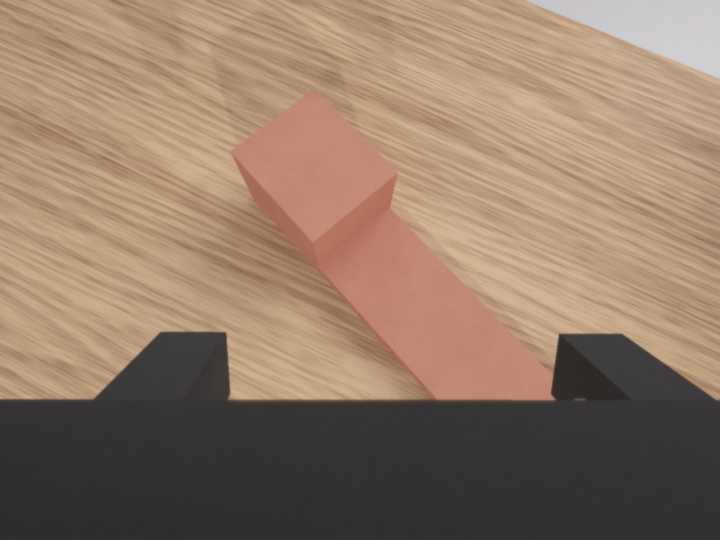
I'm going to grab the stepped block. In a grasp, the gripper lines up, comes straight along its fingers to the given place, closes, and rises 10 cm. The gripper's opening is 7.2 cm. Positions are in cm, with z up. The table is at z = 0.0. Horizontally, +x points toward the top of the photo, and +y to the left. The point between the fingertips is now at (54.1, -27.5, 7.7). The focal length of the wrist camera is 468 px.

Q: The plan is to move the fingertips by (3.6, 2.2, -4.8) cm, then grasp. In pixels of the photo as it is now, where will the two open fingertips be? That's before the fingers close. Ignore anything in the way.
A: (206, 260) and (418, 262)

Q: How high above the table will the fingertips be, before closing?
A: 2.9 cm

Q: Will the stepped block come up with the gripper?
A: No

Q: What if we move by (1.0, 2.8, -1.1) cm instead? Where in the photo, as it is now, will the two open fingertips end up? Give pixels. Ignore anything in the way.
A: (131, 322) and (420, 323)

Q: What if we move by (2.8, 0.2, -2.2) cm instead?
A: (249, 265) and (502, 267)
